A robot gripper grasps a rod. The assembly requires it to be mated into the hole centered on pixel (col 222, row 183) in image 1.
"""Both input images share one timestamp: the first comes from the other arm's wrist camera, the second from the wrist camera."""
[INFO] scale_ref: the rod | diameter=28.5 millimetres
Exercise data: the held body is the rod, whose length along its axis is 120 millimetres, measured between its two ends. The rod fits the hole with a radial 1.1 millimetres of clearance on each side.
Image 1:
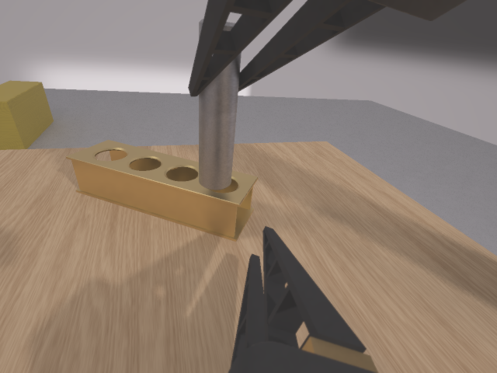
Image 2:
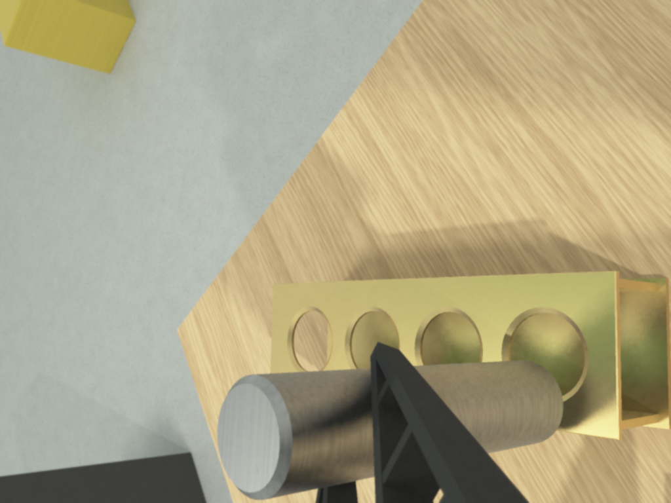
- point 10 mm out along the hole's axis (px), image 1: [222, 173]
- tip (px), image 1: [215, 182]
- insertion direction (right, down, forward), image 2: [0.74, 0.08, 0.67]
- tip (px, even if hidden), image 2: [528, 401]
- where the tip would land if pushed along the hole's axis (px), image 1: [214, 190]

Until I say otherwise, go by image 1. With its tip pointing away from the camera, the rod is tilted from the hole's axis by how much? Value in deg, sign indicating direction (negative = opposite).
1
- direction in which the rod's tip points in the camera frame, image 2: [0.73, 0.08, 0.68]
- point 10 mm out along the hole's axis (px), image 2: [527, 356]
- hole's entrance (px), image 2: [542, 355]
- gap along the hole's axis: 8.4 mm

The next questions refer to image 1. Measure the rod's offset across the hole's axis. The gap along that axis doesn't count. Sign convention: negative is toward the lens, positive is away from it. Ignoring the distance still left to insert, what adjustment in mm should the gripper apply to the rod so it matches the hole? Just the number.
14.2

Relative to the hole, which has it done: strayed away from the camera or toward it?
toward
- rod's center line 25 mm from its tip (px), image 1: [216, 157]
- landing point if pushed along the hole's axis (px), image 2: [541, 399]

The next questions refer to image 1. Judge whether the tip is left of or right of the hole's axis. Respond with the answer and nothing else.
left

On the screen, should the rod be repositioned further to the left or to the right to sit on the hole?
It should be repositioned further to the right.
